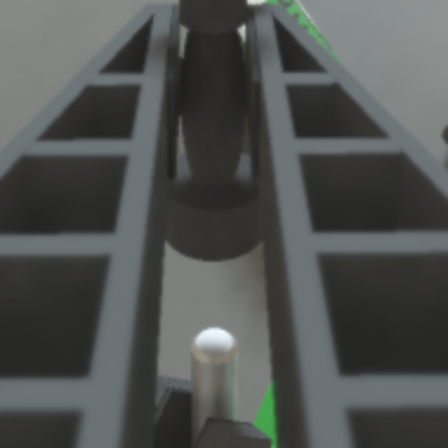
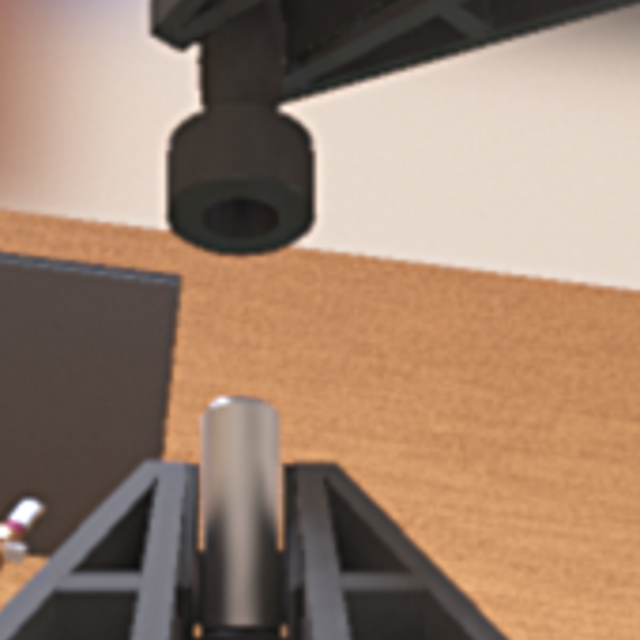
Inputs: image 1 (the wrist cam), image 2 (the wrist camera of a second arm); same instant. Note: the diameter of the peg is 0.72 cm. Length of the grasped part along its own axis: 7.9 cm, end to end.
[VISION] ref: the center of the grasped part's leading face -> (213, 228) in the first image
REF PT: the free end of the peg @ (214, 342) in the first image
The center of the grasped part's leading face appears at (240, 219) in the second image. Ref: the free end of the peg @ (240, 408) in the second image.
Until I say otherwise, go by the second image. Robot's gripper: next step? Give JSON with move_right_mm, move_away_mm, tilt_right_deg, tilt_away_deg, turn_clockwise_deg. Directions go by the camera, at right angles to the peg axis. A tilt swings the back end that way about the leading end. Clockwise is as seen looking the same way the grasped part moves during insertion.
{"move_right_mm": 0.0, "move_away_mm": 0.0, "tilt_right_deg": 0, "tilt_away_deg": 0, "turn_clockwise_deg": 0}
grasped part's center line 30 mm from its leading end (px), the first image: (213, 43)
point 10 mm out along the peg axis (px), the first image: (214, 288)
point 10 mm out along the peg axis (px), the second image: (240, 314)
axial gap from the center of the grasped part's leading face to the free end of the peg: 20.8 mm
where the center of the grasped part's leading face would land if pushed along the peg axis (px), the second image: (240, 408)
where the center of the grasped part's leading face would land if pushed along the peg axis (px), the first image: (214, 342)
